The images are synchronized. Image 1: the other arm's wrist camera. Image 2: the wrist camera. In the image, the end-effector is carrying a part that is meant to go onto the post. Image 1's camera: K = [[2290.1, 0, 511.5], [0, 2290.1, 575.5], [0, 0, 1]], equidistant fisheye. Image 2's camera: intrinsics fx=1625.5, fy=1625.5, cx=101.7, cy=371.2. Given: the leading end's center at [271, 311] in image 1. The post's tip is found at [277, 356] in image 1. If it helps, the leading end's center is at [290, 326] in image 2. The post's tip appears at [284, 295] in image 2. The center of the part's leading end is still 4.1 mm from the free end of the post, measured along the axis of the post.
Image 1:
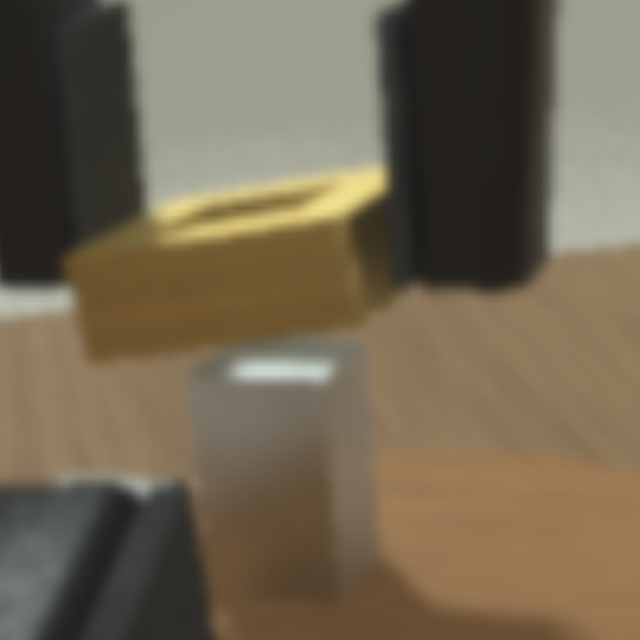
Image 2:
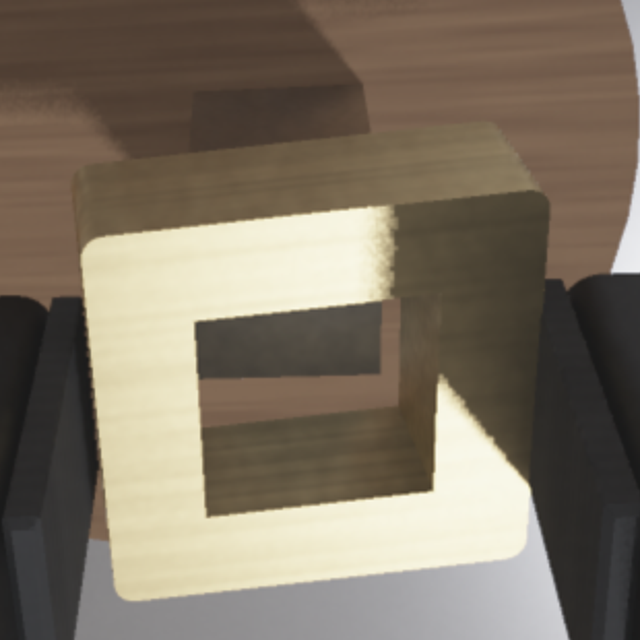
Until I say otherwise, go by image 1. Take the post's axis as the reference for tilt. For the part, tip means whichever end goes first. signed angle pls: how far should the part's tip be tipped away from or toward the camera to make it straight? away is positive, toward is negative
+5°

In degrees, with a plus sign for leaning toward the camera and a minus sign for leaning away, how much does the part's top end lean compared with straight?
-5°

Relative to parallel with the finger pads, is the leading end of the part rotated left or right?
Right

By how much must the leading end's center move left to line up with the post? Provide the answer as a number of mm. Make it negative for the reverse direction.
0

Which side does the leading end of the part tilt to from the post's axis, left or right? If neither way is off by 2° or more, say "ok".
Right

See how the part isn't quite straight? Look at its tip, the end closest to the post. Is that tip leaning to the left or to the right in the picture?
Right
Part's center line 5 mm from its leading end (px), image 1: [259, 257]
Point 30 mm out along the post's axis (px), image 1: [252, 21]
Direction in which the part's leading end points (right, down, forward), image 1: [0.18, 0.94, 0.30]
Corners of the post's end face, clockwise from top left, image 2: [183, 211], [382, 204], [380, 374], [193, 379]
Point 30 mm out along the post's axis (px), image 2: [296, 581]
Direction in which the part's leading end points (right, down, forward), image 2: [-0.08, -0.54, 0.84]
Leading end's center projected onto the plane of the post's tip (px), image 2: [289, 295]
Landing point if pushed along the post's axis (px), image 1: [274, 356]
